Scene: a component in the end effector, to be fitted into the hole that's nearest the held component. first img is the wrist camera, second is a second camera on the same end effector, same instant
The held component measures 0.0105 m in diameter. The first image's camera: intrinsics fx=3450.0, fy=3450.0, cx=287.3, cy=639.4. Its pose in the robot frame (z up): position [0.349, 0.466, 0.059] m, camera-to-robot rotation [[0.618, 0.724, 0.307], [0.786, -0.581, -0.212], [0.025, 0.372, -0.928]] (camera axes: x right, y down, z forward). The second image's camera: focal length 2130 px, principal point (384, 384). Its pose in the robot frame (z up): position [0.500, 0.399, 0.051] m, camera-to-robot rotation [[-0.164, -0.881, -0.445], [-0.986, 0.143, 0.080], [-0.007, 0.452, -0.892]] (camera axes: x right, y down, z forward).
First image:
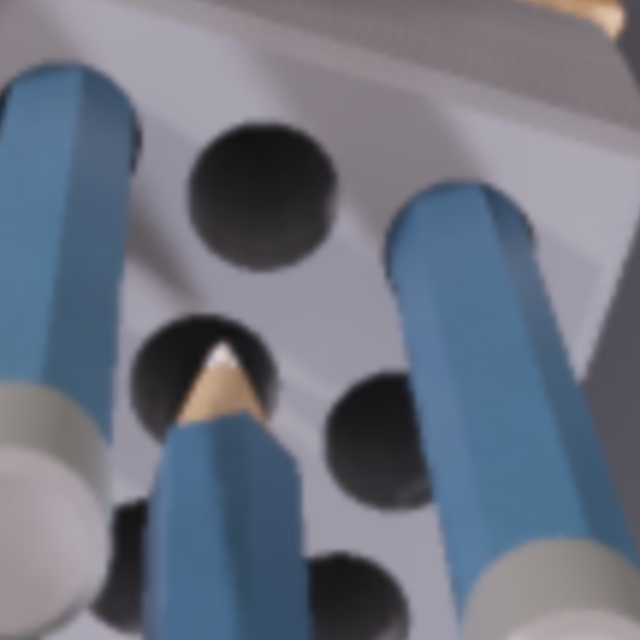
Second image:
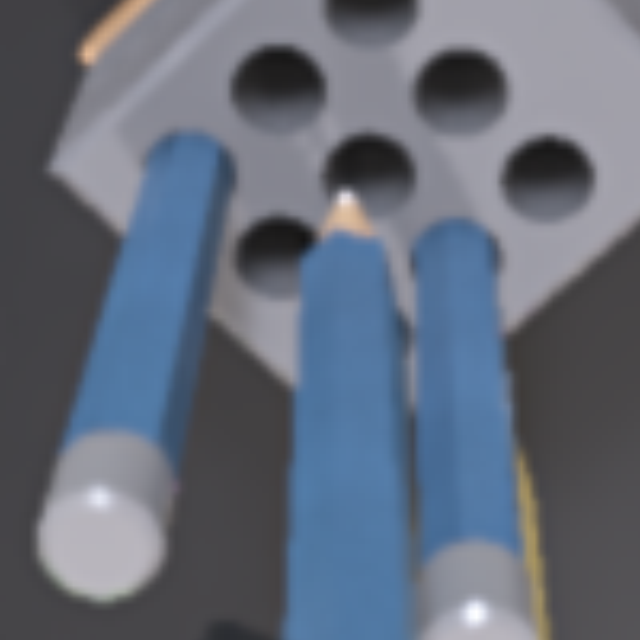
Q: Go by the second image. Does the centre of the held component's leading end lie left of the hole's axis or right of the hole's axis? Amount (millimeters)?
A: 2 mm left
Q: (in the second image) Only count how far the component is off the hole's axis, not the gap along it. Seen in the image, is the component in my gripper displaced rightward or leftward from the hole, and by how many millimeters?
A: Leftward, 2 mm
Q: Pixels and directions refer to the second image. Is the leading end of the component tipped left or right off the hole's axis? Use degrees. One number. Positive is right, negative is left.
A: -1.4
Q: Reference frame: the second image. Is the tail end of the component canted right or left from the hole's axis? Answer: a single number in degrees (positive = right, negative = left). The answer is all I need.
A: +1.4
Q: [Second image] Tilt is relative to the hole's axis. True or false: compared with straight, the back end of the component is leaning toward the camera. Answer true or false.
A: true
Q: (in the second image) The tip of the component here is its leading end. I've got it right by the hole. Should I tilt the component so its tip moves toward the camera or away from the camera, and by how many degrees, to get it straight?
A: Tip toward the camera, 2.3°
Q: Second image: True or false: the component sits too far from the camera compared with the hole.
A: True
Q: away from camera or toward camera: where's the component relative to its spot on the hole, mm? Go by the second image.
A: away from camera, 2 mm
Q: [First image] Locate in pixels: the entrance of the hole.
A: (204, 386)
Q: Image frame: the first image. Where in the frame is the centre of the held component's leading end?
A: (222, 353)
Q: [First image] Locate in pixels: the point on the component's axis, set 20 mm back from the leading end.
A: (223, 453)
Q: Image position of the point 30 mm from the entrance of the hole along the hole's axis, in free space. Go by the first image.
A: (205, 524)
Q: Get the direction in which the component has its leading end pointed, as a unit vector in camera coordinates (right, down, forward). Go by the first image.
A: [-0.02, -0.42, 0.91]
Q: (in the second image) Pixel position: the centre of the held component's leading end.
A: (347, 194)
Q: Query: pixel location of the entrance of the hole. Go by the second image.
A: (368, 177)
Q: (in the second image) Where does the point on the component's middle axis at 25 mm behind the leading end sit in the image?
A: (348, 272)
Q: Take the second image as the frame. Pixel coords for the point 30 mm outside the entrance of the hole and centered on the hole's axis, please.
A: (365, 280)
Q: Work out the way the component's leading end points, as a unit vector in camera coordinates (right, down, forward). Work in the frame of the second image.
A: [-0.02, -0.42, 0.91]
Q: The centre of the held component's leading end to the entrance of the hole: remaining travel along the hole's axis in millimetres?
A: 1 mm
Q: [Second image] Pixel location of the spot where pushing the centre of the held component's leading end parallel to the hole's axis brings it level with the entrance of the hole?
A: (347, 191)
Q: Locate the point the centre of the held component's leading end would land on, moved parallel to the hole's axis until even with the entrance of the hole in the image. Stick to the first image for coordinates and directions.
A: (222, 349)
